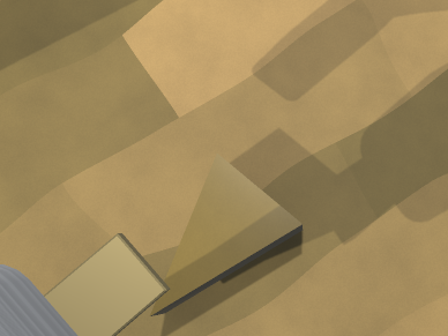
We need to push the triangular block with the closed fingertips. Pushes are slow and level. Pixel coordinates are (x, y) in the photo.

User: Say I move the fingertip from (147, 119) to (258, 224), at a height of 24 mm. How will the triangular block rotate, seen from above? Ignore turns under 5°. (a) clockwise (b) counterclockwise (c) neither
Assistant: a
